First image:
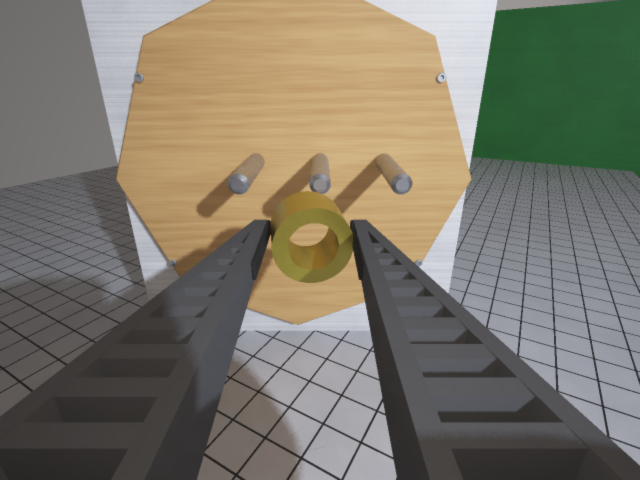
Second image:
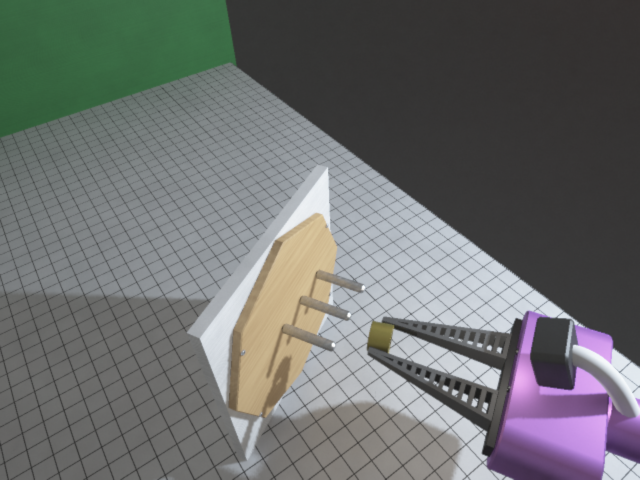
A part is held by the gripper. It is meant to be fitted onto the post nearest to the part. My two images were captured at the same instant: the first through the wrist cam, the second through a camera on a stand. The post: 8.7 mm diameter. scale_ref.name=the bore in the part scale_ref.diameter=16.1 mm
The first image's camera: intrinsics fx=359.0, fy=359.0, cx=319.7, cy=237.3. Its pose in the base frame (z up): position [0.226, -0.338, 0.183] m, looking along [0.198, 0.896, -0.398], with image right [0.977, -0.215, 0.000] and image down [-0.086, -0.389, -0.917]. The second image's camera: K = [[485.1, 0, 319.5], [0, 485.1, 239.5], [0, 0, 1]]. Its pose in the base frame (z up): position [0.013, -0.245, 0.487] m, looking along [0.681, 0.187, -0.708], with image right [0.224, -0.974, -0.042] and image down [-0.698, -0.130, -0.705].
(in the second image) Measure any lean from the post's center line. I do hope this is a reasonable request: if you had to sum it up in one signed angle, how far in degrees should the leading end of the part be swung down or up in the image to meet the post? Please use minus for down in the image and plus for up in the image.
+7°
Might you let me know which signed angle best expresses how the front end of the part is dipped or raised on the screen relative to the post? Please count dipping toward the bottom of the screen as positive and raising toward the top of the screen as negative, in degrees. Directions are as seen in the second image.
+7°
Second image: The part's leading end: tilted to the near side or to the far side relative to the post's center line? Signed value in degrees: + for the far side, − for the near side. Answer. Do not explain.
-5
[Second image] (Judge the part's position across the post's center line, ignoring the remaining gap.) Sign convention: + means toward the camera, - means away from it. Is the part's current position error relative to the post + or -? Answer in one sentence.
The error is -.
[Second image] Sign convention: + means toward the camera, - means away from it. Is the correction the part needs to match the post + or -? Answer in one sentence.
The correction is +.
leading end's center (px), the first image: (306, 225)
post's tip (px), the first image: (320, 185)
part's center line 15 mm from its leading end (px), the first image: (312, 243)
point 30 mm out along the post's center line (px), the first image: (319, 209)
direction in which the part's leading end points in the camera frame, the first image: [-0.15, -0.40, 0.90]
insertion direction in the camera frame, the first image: [0.00, -0.40, 0.92]
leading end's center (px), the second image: (369, 335)
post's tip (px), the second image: (350, 317)
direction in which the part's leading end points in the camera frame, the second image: [-0.96, -0.18, 0.22]
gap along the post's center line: 20.0 mm
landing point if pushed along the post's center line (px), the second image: (348, 327)
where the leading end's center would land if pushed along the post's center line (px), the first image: (308, 207)
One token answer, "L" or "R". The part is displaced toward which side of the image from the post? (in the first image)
L
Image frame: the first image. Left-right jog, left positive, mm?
-4.2 mm
